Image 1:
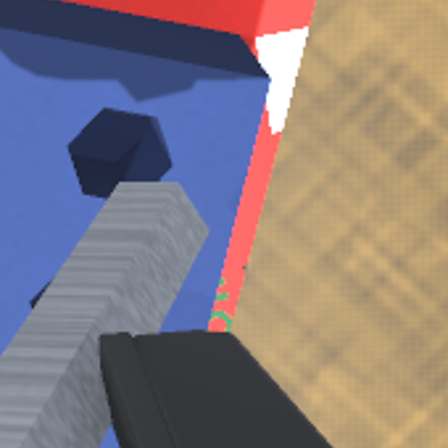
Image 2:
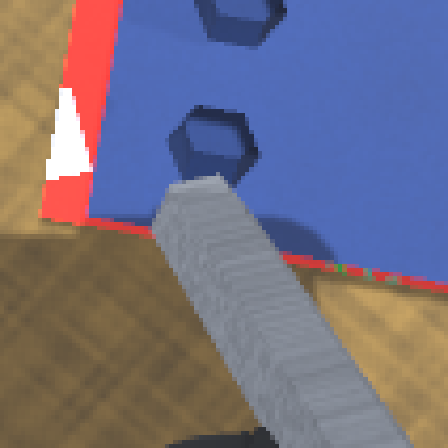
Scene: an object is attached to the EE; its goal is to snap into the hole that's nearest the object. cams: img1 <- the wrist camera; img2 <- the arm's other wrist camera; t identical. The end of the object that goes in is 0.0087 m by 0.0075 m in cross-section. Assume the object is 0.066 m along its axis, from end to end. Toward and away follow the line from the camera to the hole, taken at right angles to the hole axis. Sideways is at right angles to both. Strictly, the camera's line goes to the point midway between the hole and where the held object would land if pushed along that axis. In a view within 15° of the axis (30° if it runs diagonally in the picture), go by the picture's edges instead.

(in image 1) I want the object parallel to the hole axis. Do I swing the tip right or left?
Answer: Left

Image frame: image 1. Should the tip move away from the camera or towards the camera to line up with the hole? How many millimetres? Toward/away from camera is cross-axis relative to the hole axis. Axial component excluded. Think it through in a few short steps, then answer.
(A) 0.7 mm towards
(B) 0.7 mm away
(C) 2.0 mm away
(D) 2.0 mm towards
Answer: Image 1: tip at (153, 227), hole at (120, 156)
Image 2: tip at (198, 217), hole at (213, 148)
Let g be the gap along the axis, d the offset away from image 1's camera, and s the offset to the right in image 1
s ≈ -0.1 mm
In image 1 it looks 5.9 mm out along the axis: 0.36 g + 0.93 d = 5.9
In image 2 it looks 6.0 mm out along the axis: 0.31 g - 0.69 d + 0.66 s = 6.0
Solving: g = 18.1 mm, d = -0.7 mm
=> B

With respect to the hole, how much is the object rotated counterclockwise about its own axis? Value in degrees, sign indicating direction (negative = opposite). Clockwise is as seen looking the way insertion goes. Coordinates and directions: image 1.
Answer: 17

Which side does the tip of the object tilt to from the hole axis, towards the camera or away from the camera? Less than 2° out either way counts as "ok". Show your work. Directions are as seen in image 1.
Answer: Tip at (153, 227)
30 mm back along its center line: (76, 358)
If it were straight, that would be at (234, 399)
The difference has a component of 88.0 px towards the camera
At about 14.57 px/mm, that's 88.0 / 14.57 = 6.0 mm
Its rear end leans asin(6.0 / 30) = 12° that way, so its tip points away from the camera
=> Away
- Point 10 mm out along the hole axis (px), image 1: (140, 198)
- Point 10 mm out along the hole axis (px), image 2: (203, 181)
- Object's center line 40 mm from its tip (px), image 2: (336, 434)
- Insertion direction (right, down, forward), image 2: [0.04, -0.21, 0.98]
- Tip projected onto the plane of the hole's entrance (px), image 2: (217, 154)
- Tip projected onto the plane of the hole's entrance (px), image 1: (116, 149)
